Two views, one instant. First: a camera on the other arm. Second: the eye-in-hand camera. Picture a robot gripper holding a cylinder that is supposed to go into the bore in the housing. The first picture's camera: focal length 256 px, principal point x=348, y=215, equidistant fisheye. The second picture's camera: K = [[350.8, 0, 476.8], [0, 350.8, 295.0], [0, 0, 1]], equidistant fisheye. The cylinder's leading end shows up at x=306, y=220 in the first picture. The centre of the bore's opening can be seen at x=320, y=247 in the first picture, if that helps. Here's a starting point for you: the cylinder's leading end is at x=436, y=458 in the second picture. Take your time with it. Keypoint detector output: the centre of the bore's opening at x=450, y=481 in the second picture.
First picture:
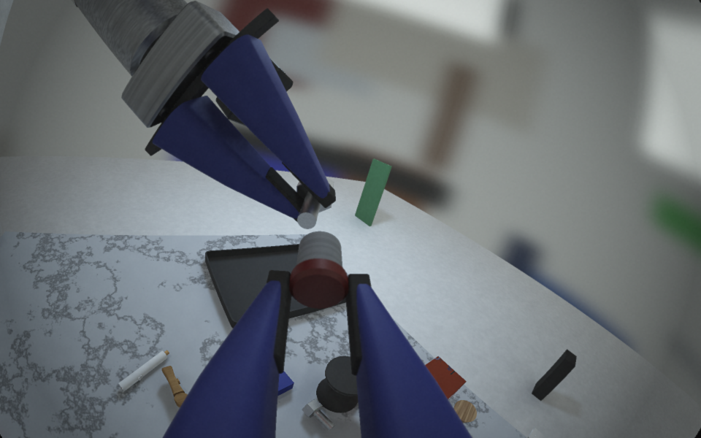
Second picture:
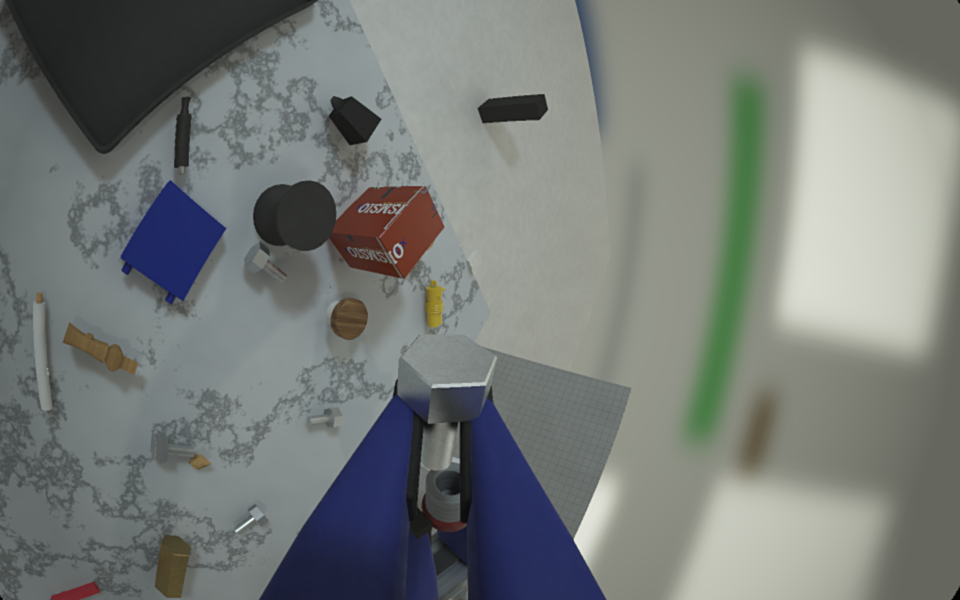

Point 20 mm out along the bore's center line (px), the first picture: x=321, y=221
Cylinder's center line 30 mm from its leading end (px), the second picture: x=446, y=379
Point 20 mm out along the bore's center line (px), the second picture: x=454, y=447
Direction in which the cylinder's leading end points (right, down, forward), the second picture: [-0.15, 0.90, 0.41]
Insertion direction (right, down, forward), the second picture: [-0.11, 0.87, 0.48]
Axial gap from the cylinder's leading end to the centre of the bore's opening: 20.1 mm
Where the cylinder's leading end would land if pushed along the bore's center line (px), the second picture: x=434, y=491
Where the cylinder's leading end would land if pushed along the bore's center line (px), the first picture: x=303, y=247

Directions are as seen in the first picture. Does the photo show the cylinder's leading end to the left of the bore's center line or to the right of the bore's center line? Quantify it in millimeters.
Left, 6.7 mm

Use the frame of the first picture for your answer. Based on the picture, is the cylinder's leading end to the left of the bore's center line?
Yes

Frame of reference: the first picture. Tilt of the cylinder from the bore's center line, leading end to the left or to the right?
Left

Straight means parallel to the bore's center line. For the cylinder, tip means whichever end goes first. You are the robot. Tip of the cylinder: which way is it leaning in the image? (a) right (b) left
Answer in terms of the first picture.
b

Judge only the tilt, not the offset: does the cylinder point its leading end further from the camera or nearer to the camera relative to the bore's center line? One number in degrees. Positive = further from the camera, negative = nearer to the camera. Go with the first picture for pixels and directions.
-1.0

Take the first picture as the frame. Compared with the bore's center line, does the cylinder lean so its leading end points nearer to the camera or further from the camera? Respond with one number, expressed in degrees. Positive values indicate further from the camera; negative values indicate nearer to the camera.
-1.0

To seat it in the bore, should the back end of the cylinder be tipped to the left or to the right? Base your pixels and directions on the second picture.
left

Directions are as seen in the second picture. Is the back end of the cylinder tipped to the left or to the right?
right
